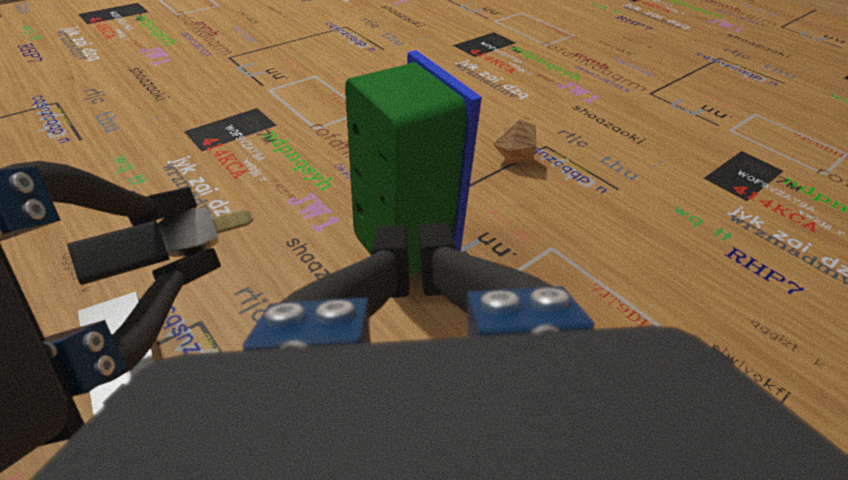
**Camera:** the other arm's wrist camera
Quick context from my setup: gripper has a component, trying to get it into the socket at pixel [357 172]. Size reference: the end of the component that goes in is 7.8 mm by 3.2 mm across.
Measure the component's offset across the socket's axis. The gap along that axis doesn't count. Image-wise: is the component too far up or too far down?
Too far down
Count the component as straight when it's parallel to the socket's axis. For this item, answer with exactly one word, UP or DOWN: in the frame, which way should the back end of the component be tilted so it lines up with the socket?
DOWN
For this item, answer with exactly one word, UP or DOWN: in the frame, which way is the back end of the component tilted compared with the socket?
UP
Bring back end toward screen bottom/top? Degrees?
Toward screen bottom, 3°
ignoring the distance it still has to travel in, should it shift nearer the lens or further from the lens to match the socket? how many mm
further from the lens, 9.4 mm
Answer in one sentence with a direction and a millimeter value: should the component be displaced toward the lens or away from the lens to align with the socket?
It should be displaced 9.4 mm away from the lens.
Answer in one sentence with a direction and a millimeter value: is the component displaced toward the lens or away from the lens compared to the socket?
It is displaced 9.4 mm toward the lens.
